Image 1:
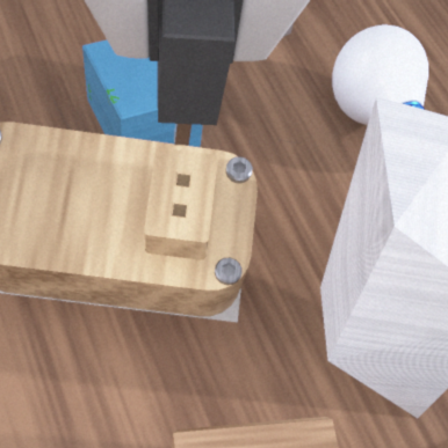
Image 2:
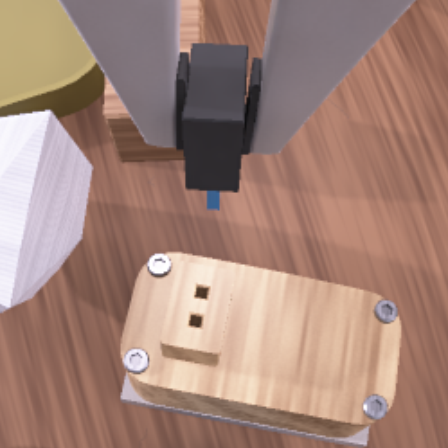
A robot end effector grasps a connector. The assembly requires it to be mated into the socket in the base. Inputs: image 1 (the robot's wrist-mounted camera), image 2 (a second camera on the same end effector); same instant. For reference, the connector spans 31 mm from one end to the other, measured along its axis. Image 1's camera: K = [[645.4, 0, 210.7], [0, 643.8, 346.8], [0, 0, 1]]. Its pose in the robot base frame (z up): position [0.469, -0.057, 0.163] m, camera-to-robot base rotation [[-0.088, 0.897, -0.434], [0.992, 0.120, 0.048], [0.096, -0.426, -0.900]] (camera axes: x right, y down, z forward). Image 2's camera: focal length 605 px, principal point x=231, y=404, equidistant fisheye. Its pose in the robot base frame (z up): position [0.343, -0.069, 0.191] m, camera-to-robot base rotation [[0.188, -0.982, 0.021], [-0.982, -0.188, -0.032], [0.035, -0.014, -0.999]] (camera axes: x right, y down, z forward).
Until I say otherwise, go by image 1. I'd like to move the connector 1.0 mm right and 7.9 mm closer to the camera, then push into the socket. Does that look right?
No. That move goes the wrong way. Tilt the connector's back end 2 degrees left, pivoting on its leading end. Turn it 7 degrees clockwise, as seen from its back end. Shift the connector 1.0 mm right and 7.9 mm farther from the camera. Then guide it straight in.
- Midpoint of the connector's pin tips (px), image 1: x=181, y=118
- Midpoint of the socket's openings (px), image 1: x=181, y=194
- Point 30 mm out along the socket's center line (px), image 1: x=186, y=123
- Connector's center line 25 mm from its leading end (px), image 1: x=194, y=12
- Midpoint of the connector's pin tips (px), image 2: x=214, y=187
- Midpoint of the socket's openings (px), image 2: x=198, y=306
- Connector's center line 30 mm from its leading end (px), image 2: x=216, y=82
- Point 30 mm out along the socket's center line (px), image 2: x=201, y=253
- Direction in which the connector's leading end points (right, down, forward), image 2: [-0.04, 0.22, 0.97]
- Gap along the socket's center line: 43.7 mm
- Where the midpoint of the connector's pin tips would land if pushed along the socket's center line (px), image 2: x=206, y=278
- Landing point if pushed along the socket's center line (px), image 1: x=175, y=224
